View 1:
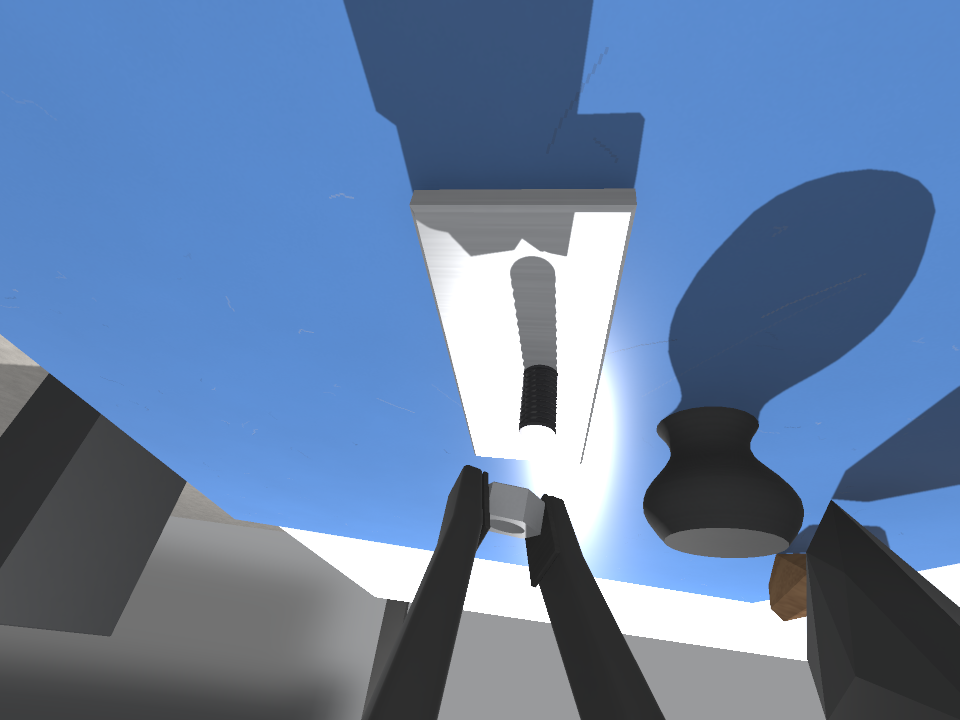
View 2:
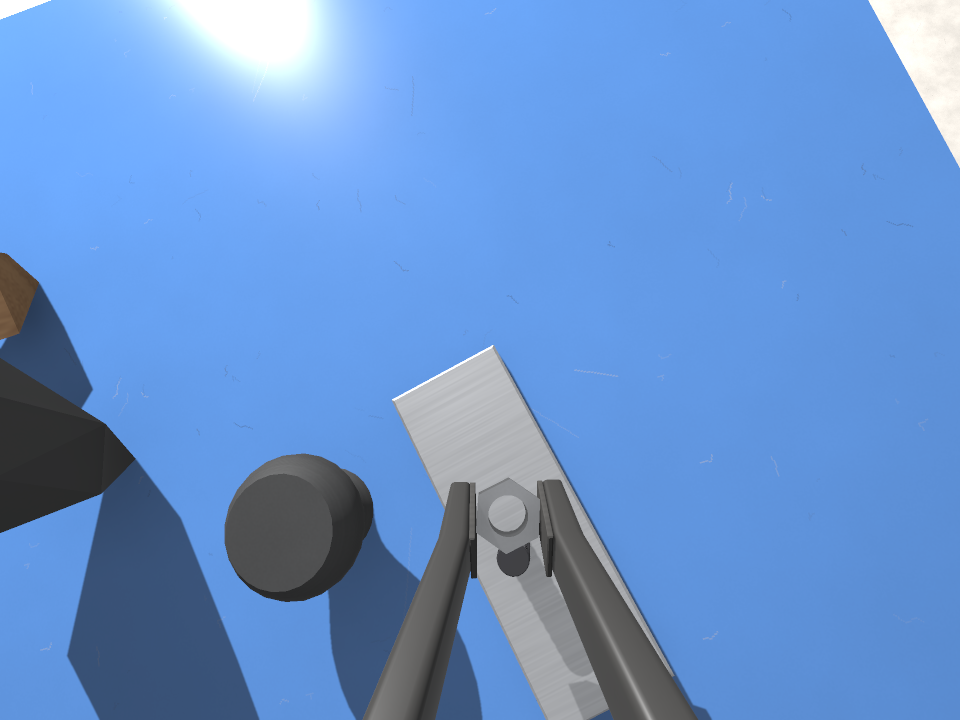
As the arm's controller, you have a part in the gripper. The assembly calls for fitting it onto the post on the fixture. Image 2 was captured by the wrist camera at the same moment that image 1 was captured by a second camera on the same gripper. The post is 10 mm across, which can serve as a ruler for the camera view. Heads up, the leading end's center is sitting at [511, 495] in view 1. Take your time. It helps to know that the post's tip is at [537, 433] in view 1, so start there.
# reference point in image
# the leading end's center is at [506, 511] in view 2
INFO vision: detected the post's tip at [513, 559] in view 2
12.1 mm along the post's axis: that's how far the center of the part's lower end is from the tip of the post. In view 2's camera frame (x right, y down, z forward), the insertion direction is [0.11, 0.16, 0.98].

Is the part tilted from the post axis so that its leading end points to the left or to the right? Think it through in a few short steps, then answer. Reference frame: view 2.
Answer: Leading end at [506, 511]
10 mm back along its center line: [508, 516]
If it were straight, that would be at [504, 518]
The difference has a component of 3.8 px to the right
At about 3.95 px/mm, that's 3.8 / 3.95 = 1.0 mm
Its tail end leans asin(1.0 / 10) = 6° that way, so its leading end points to the left
Answer: left
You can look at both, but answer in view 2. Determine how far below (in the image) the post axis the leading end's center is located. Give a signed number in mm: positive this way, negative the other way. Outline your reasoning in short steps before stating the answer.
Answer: Leading end at [506, 511], post at [513, 559]
Gap along the axis ≈ 12.1 mm
Pushed straight on, it lands at [508, 505]
Its miss has a component of 54.0 px toward the top of the picture
Scale that way ≈ 3.53 px/mm
Offset = 54.0 / 3.53 = 15.3 mm
Answer: -15.3
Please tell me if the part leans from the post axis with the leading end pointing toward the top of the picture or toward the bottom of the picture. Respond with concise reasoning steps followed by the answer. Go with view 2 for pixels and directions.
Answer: Leading end at [506, 511]
10 mm back along its center line: [508, 516]
If it were straight, that would be at [504, 518]
The difference has a component of 1.5 px toward the top of the picture
At about 4.11 px/mm, that's 1.5 / 4.11 = 0.4 mm
Its tail end leans asin(0.4 / 10) = 2° that way, so its leading end points toward the bottom of the picture
Answer: down
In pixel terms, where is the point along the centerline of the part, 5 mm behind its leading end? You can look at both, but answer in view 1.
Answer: [507, 513]
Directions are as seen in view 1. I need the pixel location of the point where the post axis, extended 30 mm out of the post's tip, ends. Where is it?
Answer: [528, 556]
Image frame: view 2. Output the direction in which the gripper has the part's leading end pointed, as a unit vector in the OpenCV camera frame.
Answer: [0.02, 0.20, 0.98]
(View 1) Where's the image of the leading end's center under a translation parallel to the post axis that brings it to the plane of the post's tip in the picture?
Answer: [515, 453]
